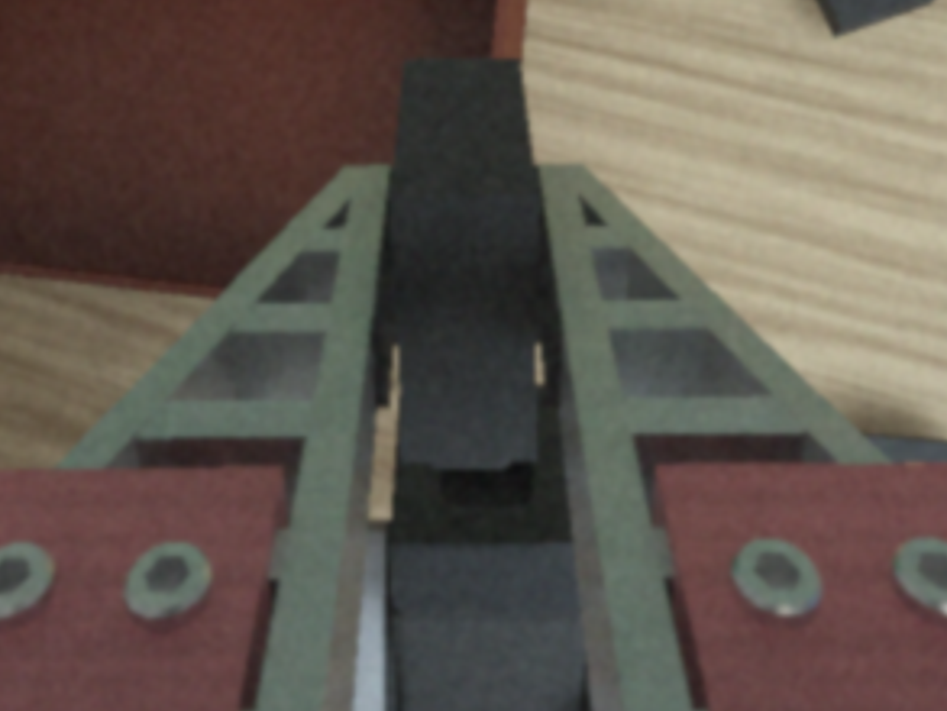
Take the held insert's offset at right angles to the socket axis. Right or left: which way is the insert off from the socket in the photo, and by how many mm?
Left, 2 mm
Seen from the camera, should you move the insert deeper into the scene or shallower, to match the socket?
Deeper
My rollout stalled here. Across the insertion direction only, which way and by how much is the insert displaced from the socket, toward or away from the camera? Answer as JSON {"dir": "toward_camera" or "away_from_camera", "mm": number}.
{"dir": "toward_camera", "mm": 6}
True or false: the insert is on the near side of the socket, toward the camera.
True
